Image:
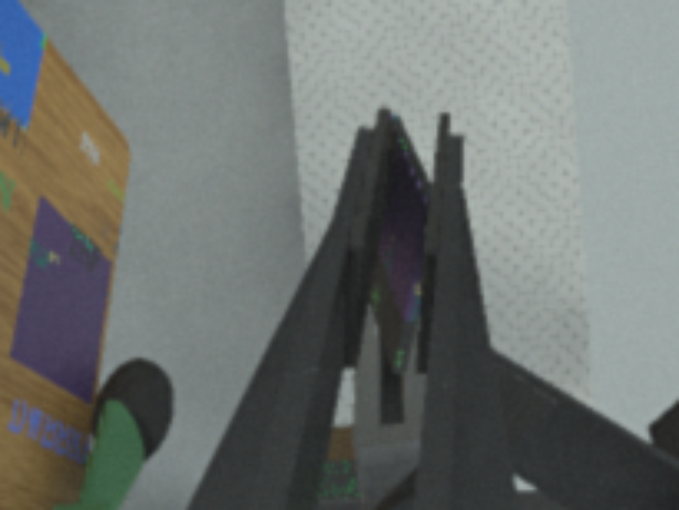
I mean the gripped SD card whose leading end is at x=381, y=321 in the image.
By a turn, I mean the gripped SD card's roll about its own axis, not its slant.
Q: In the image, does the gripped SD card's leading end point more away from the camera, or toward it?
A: away
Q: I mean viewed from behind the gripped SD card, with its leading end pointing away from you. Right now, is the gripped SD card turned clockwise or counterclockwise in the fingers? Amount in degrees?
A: counterclockwise, 19 degrees
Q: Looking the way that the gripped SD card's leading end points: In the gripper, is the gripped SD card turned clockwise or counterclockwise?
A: counterclockwise
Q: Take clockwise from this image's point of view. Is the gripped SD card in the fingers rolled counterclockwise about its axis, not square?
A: yes
